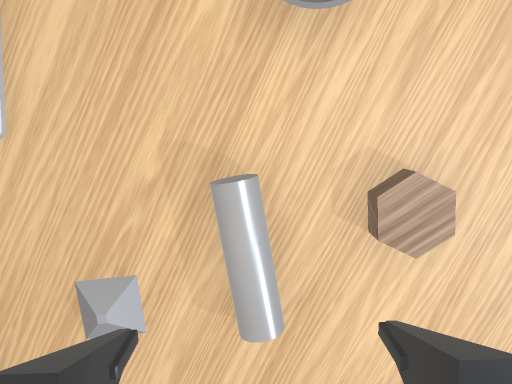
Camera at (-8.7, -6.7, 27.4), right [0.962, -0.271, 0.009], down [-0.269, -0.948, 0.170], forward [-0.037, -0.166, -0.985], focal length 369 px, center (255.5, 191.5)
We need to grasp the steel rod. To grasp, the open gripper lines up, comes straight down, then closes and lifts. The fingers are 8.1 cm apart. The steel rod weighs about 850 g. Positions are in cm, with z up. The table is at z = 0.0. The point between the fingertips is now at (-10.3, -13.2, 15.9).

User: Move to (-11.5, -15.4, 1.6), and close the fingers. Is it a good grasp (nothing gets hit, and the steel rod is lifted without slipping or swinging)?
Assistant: Yes

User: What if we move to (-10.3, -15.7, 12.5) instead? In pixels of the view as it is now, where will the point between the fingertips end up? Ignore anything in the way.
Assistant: (272, 338)

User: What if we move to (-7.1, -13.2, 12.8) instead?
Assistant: (331, 271)

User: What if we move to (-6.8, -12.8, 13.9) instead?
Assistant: (342, 271)

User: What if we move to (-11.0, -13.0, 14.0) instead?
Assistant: (241, 303)

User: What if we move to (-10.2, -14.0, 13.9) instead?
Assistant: (265, 320)

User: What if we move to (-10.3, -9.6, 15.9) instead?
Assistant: (230, 231)
